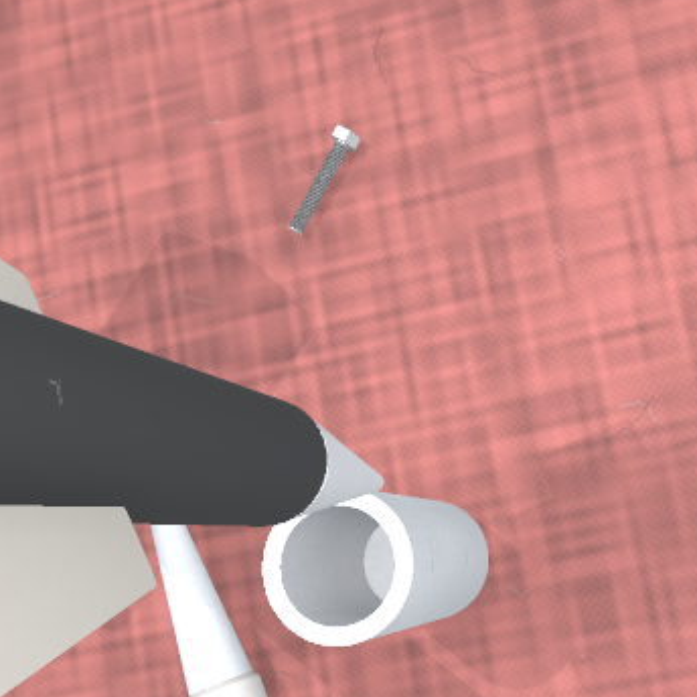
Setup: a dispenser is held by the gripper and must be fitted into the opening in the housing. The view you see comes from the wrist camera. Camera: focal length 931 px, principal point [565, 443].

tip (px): [375, 482]
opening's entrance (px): [336, 565]
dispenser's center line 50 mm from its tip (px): [150, 441]
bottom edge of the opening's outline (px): [332, 626]
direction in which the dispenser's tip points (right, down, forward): [0.10, 0.10, 0.99]
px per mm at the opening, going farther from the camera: 7.3
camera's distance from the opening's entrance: 12.6 cm
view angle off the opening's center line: 22°
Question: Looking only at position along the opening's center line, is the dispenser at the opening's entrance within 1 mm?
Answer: no
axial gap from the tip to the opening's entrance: 9.1 mm
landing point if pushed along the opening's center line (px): [399, 486]
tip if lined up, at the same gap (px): [307, 567]
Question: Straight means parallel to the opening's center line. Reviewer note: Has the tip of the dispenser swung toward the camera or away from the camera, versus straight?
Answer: The tip has swung 3° away from the camera.
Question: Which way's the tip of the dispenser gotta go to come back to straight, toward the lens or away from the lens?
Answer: Toward
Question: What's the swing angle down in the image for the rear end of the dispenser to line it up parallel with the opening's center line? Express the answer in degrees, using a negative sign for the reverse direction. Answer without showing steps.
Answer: 0
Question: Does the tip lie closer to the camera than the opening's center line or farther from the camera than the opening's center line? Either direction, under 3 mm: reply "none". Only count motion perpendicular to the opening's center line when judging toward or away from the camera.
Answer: closer
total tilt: 3°
